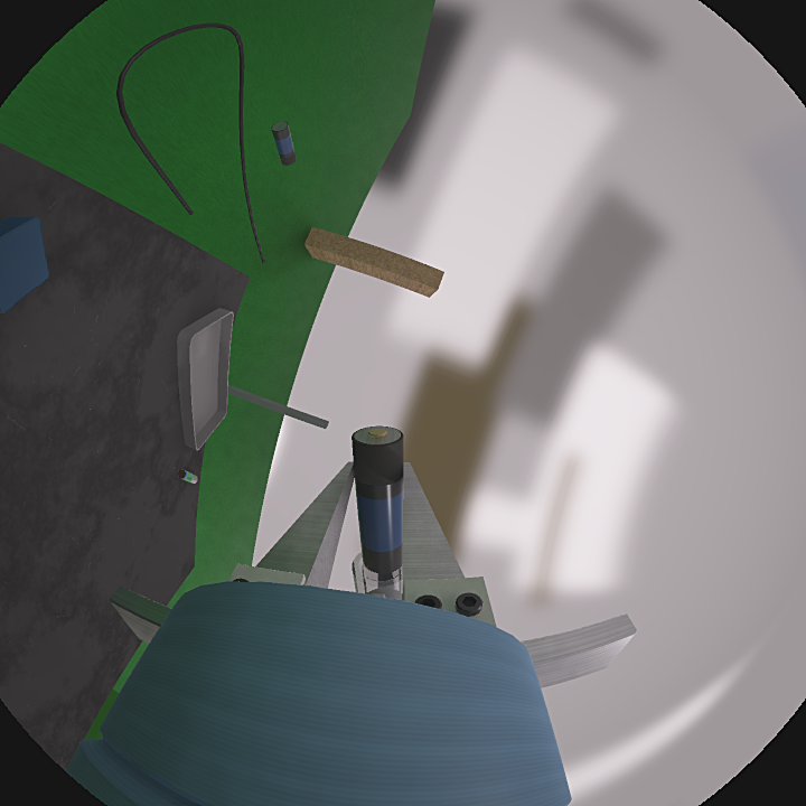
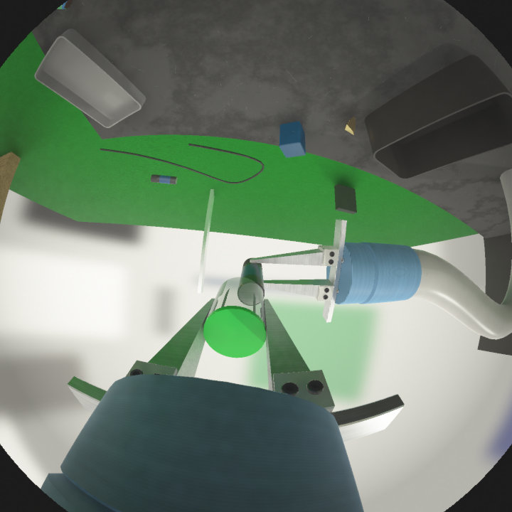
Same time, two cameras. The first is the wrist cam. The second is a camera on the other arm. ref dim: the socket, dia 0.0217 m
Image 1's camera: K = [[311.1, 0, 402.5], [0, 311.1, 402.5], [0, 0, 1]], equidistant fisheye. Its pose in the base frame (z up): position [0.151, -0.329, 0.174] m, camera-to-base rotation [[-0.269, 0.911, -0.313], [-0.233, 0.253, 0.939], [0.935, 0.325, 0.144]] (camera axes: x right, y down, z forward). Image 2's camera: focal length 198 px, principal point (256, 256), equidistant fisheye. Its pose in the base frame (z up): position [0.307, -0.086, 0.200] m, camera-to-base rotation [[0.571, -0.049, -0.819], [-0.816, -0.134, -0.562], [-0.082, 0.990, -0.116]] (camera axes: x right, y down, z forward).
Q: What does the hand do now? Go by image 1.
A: Move the held cell 1.2 mm left and 7.5 mm to the far side. Then guide it straight in.
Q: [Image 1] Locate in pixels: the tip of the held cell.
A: (383, 559)
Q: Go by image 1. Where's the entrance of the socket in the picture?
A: (381, 564)
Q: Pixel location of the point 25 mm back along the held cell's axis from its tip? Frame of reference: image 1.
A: (381, 522)
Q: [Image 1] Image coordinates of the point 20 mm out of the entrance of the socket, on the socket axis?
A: (379, 538)
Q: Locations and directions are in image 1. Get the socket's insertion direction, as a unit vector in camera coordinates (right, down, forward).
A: [0.00, 0.96, 0.29]
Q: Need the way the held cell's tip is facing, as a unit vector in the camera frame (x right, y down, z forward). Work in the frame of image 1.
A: [0.00, 0.96, 0.29]
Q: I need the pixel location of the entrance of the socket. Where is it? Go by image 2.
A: (240, 298)
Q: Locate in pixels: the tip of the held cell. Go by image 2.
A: (250, 294)
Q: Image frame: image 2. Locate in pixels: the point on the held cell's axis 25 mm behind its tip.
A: (251, 282)
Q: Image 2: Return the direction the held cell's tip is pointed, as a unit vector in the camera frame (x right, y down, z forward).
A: [0.00, 0.25, -0.97]
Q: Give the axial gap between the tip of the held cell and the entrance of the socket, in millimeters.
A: 11.8
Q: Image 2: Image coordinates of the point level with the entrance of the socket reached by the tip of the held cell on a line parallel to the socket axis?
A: (250, 301)
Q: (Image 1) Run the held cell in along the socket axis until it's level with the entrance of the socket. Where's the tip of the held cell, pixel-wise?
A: (384, 574)
